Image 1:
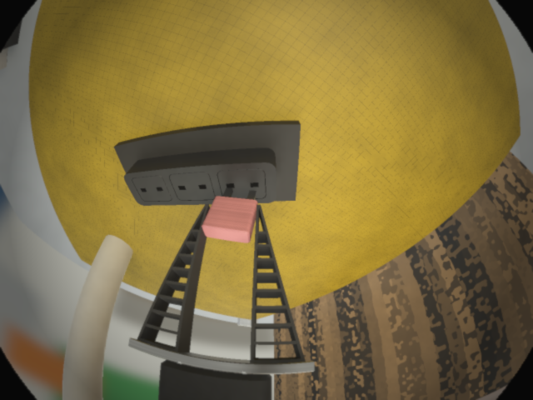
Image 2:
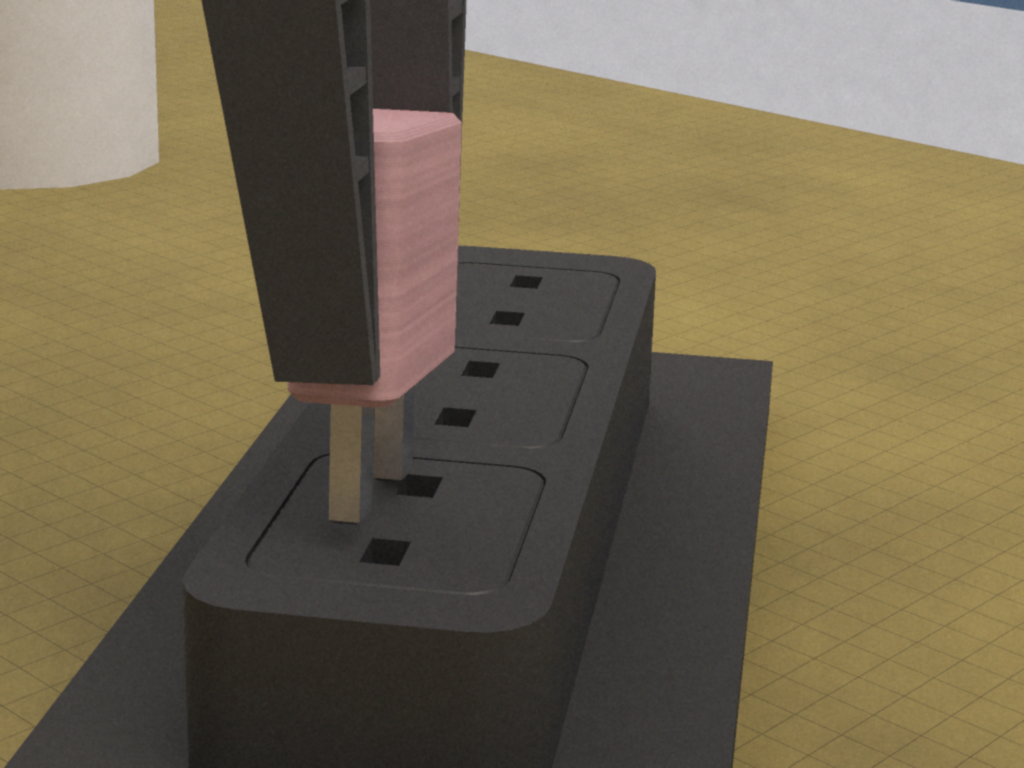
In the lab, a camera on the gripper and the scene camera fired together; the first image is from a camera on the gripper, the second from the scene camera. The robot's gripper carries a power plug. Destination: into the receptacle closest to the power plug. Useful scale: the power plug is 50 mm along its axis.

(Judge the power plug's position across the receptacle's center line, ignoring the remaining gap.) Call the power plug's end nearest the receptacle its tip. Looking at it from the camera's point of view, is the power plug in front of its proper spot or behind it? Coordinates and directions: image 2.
behind
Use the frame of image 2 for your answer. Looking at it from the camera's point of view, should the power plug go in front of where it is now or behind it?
front
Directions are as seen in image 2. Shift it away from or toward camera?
Toward
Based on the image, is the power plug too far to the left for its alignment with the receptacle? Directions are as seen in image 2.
Yes
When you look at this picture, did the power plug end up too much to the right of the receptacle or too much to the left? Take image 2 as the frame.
left
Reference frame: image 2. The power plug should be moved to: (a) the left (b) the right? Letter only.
b
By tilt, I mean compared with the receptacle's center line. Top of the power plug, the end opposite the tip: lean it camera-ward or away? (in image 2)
Camera-ward
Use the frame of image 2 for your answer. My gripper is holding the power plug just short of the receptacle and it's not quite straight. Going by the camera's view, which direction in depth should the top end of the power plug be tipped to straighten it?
Toward the camera
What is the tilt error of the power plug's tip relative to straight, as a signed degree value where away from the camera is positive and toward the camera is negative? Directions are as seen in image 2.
-8.0°
